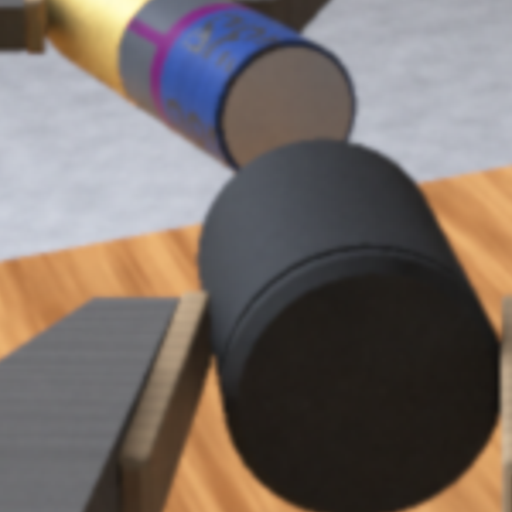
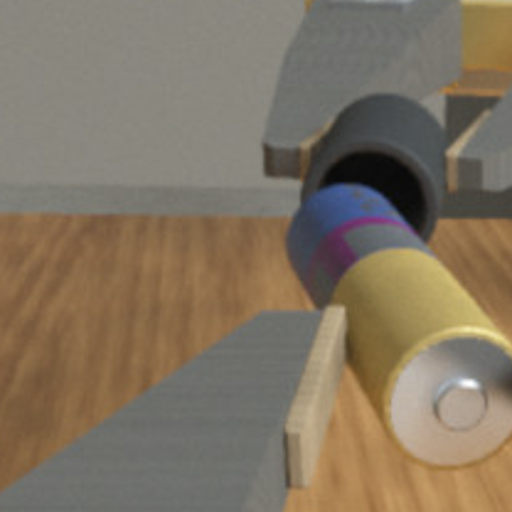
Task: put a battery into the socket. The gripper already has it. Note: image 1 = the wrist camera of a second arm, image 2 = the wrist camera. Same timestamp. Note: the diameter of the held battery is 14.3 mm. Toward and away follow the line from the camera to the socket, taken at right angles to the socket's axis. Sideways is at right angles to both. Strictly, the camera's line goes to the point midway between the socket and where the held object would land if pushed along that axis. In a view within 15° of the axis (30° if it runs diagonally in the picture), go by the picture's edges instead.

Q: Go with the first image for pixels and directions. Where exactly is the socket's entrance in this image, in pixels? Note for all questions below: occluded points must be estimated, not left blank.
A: (318, 253)

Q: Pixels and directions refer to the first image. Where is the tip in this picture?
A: (288, 115)

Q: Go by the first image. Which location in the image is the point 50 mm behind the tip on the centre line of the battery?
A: (101, 5)

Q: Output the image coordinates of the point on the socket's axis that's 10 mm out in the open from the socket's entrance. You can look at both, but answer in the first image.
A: (305, 214)

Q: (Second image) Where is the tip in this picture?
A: (343, 240)

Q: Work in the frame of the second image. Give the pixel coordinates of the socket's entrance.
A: (369, 206)

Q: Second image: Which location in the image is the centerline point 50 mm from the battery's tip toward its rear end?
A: (458, 401)

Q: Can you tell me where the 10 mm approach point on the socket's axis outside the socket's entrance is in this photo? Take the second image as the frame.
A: (361, 228)

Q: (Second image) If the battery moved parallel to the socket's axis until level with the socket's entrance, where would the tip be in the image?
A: (365, 179)

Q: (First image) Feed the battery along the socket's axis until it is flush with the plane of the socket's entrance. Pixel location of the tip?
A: (323, 207)

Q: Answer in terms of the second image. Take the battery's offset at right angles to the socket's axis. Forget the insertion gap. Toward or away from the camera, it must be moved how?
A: Away from the camera

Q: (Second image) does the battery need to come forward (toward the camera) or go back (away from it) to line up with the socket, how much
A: back, 3.5 mm

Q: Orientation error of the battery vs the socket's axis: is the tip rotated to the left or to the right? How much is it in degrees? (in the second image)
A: left, 17.5°

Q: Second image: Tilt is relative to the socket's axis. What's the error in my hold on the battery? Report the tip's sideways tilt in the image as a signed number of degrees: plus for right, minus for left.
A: -17.5°

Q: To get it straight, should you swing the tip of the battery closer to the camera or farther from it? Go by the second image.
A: closer

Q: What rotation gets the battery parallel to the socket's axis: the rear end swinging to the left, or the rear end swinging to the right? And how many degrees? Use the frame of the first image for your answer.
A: right, 17.8°

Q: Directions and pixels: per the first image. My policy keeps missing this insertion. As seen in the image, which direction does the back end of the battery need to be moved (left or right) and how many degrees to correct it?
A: Right, 17.8 degrees
